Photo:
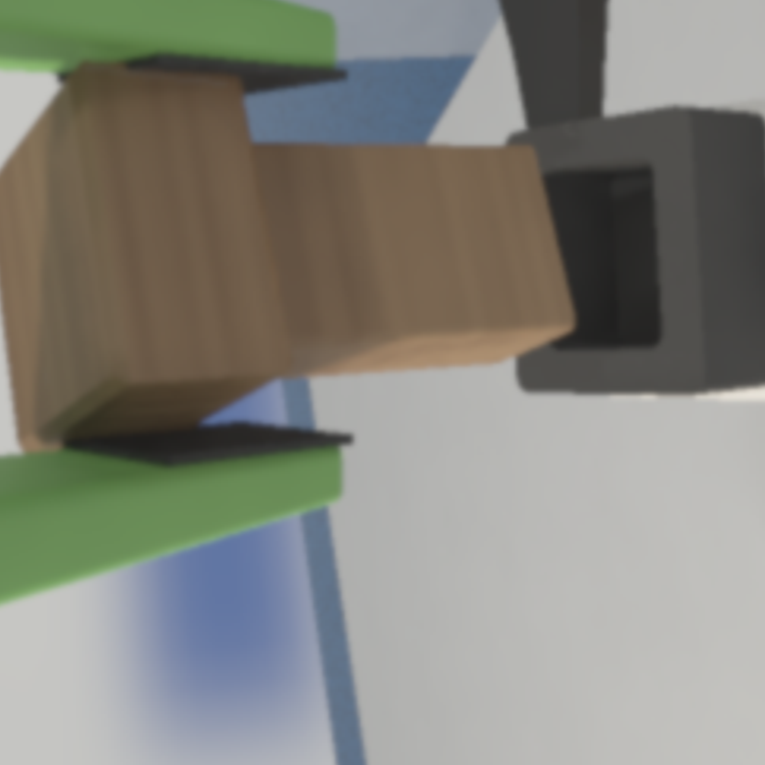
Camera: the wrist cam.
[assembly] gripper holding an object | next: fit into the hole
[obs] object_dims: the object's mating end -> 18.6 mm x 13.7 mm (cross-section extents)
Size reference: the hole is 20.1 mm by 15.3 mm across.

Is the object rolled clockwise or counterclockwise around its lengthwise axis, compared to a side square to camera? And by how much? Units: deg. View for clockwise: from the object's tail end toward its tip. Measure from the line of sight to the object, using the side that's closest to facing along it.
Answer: counterclockwise, 18°

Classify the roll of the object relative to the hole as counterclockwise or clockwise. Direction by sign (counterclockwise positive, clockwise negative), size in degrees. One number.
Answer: 16

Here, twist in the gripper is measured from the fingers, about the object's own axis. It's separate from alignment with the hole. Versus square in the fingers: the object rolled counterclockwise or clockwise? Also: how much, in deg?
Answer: counterclockwise, 18°

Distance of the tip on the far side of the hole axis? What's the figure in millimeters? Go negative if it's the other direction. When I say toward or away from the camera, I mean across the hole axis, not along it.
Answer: -3.1

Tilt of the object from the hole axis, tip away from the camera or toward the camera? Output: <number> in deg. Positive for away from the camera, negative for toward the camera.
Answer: -11
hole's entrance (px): (598, 256)
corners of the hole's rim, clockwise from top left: (537, 170), (652, 154), (663, 349), (547, 350)
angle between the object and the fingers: 12°
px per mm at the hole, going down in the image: 9.3
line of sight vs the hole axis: 38°
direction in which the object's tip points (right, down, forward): [0.89, -0.03, 0.46]
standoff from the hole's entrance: 17.3 mm
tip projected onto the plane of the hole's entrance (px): (621, 254)
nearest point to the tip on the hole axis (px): (488, 258)
